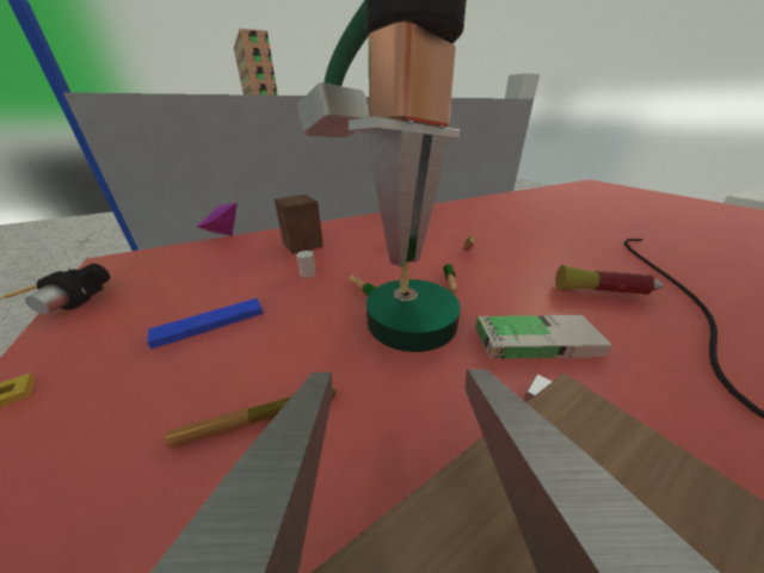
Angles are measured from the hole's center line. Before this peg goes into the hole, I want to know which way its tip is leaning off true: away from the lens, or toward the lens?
Toward the lens
